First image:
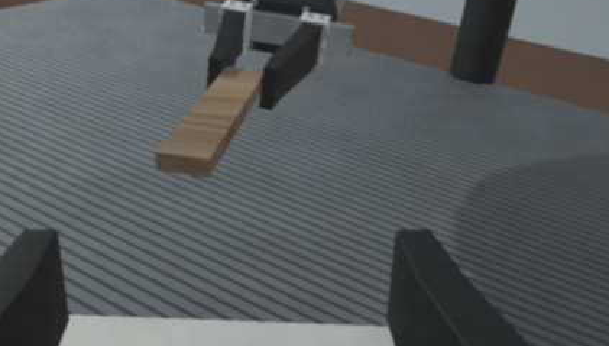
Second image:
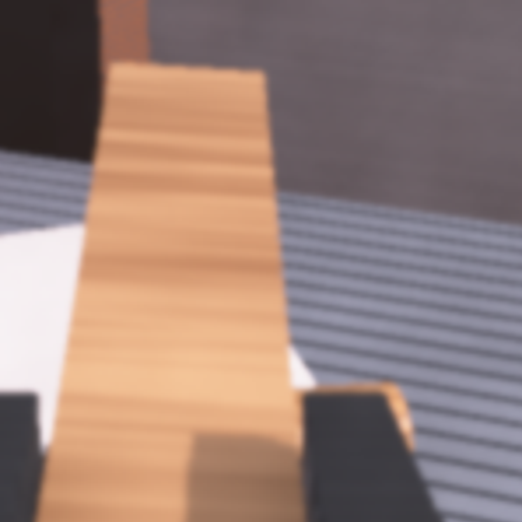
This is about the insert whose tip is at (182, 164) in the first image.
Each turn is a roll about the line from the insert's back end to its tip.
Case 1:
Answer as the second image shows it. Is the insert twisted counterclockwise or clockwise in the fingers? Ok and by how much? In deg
Clockwise, 4 degrees
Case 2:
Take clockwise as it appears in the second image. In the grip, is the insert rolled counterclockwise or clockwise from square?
Clockwise
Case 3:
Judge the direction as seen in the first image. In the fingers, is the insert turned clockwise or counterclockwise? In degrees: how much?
Counterclockwise, 4 degrees
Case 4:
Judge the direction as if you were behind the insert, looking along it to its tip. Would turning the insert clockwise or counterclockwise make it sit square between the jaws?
Counterclockwise
